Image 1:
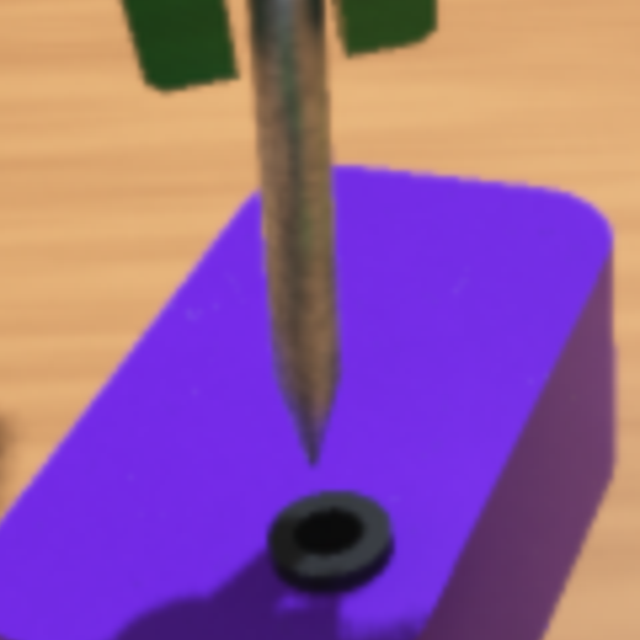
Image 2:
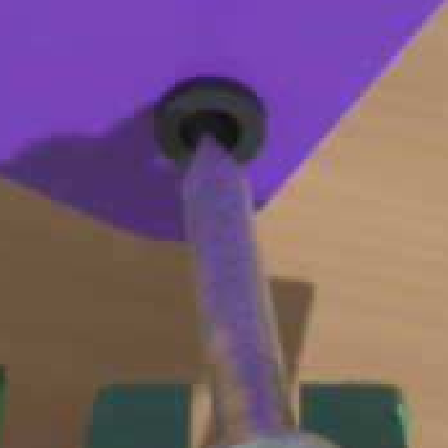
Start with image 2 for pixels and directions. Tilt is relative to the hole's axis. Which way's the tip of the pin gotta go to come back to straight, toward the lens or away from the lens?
Toward
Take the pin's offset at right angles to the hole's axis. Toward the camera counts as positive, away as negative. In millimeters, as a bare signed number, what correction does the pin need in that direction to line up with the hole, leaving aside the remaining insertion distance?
-3.6
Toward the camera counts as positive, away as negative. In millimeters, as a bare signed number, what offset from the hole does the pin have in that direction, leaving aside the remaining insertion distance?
3.6
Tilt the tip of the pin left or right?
Right
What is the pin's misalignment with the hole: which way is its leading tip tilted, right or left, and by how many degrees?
Left, 5.5 degrees
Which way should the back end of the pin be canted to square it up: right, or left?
It should be canted left.
